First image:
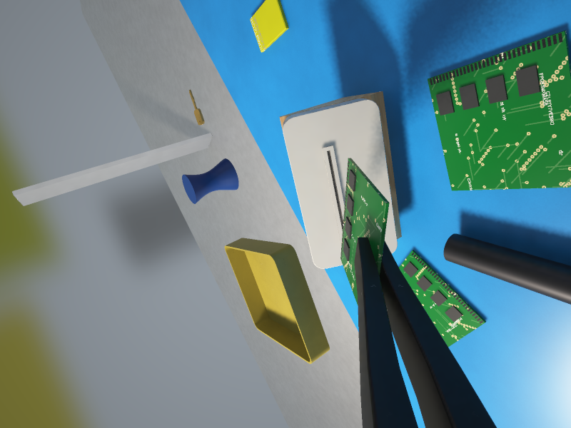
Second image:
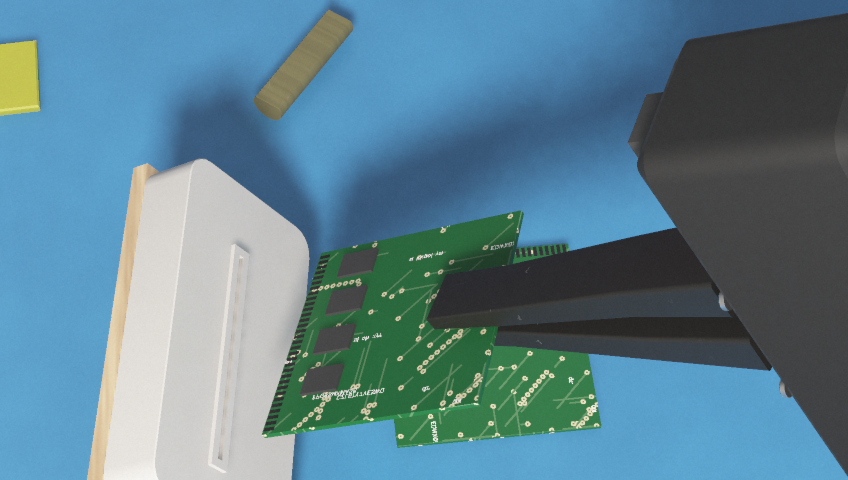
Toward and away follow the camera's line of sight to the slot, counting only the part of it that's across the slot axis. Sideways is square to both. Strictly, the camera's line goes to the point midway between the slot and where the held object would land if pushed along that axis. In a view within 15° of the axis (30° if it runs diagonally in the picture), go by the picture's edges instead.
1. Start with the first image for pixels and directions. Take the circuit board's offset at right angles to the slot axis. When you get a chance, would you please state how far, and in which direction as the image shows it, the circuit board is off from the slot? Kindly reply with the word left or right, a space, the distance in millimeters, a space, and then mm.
right 0.8 mm

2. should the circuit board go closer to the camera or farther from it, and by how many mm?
closer to the camera, 0.9 mm

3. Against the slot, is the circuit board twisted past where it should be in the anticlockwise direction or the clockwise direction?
clockwise

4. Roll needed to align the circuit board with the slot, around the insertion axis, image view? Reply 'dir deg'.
ccw 13

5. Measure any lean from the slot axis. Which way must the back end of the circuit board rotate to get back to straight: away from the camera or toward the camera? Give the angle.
Toward the camera, 4°
